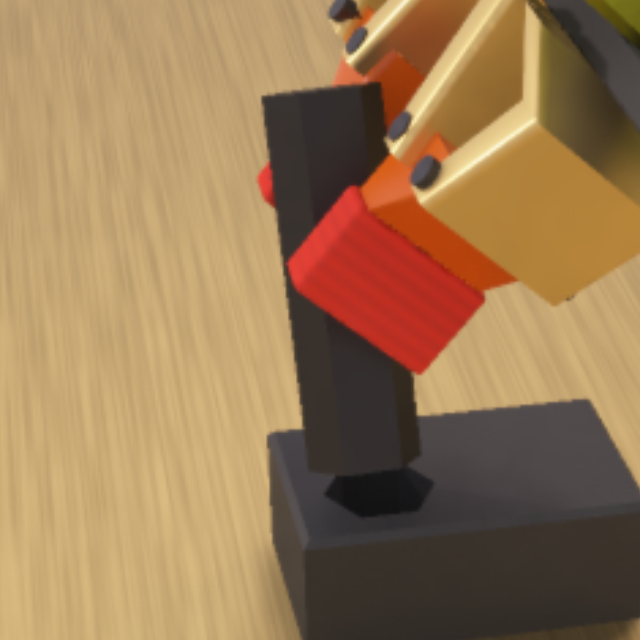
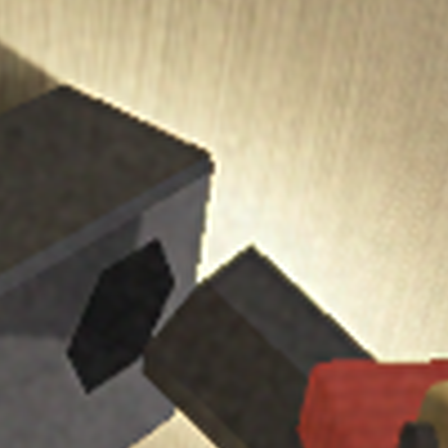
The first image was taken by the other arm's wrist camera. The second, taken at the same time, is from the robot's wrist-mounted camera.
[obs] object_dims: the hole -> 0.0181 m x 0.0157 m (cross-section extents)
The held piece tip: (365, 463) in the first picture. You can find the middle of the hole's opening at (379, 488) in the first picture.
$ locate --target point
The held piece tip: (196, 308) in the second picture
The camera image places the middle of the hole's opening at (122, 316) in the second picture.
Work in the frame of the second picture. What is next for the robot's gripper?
Tilt the held piece's back end 14° toward the top of the picture and 15° toward the viewer, pivoting on its tip. Shift the held piece 4.4 mm toward the bottom of the picture. Then guide it straight in.
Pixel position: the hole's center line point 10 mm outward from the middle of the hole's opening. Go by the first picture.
(379, 432)
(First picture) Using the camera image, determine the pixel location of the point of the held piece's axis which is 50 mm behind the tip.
(325, 124)
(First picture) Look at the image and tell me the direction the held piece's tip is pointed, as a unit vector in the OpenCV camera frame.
[0.11, 0.93, 0.35]
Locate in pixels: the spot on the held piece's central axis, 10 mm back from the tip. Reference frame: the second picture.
(267, 376)
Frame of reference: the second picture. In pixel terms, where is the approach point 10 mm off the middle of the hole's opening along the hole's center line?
(199, 360)
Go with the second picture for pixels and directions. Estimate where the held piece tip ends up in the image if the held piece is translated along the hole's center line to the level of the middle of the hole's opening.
(143, 279)
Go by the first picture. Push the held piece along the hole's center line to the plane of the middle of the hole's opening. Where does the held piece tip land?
(365, 501)
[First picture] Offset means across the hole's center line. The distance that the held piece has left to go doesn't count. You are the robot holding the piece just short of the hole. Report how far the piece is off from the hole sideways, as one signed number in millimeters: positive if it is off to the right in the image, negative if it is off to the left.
-2.2 mm
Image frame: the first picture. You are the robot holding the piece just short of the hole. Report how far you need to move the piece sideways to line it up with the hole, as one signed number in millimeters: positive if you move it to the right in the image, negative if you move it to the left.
+2.2 mm
